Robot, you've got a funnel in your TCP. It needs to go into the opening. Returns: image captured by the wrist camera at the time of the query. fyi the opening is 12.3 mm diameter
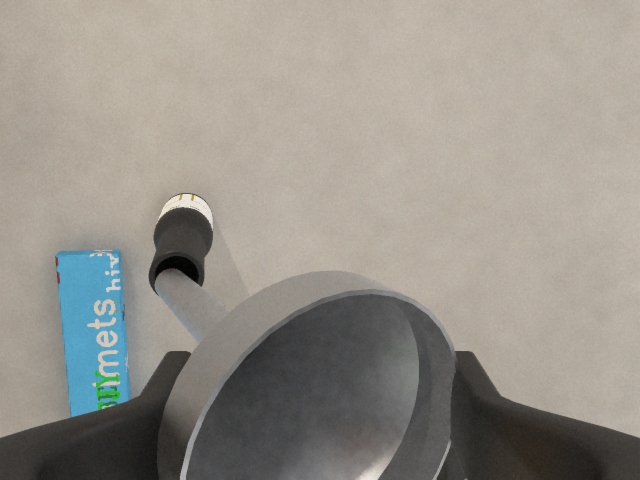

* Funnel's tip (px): (170, 283)
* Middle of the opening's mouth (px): (176, 276)
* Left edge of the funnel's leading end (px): (154, 282)
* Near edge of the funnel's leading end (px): (173, 268)
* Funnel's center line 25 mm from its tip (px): (201, 313)
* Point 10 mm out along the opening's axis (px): (174, 287)
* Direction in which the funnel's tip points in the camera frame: [-0.53, -0.23, 0.82]
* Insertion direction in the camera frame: [-0.19, -0.23, 0.95]
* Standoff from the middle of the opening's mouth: 2 mm
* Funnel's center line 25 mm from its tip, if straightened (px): (163, 315)
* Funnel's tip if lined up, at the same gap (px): (176, 278)
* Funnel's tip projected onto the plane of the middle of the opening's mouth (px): (170, 281)

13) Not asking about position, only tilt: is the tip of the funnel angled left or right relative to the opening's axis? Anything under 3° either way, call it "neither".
Left

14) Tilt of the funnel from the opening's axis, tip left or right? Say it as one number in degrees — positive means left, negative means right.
20

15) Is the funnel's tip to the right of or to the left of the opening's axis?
Left

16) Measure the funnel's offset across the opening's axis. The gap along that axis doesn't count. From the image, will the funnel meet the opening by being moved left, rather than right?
No

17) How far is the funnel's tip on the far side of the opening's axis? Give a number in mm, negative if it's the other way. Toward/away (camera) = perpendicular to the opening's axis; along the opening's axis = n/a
2

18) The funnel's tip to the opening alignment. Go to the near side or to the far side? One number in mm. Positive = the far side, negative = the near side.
-2
